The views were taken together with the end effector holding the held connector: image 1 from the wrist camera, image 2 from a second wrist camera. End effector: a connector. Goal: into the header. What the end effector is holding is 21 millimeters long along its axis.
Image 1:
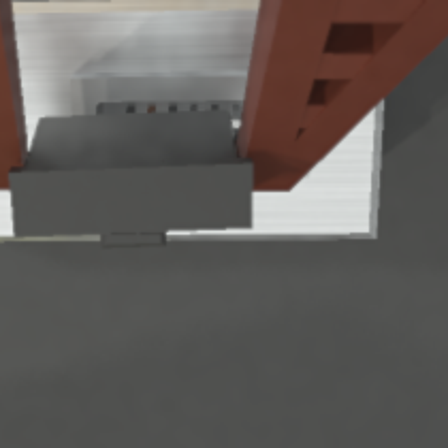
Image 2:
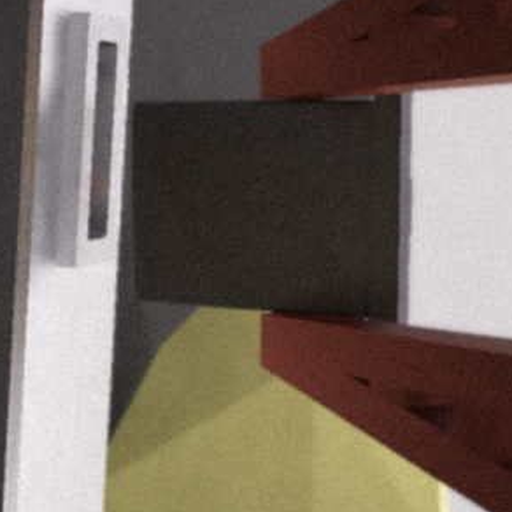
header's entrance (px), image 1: (191, 128)
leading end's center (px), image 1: (134, 138)
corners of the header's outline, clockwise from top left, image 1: (95, 102), (288, 99), (286, 154), (97, 156)
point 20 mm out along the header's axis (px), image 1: (184, 184)
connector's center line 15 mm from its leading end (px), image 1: (132, 180)
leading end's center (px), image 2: (140, 200)
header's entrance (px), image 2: (102, 140)
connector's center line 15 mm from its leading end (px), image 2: (319, 206)
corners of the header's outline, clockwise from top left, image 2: (98, 39), (118, 42), (107, 237), (86, 241)
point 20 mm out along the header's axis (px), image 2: (340, 154)
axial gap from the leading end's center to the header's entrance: 3.7 mm
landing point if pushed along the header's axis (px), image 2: (99, 197)
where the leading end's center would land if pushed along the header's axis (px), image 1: (137, 129)

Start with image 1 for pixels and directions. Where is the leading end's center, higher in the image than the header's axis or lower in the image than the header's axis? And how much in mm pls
0.1 mm lower

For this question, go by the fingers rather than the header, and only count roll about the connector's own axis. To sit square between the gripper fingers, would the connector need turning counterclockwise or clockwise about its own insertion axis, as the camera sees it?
Clockwise

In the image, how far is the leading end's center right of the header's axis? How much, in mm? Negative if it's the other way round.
-4.9

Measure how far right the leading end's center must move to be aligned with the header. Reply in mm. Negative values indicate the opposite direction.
4.9

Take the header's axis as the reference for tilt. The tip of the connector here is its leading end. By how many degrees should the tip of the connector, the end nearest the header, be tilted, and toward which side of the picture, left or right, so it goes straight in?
3° to the right

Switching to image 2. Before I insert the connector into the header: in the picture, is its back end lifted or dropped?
Lifted

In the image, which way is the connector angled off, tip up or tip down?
Tip down
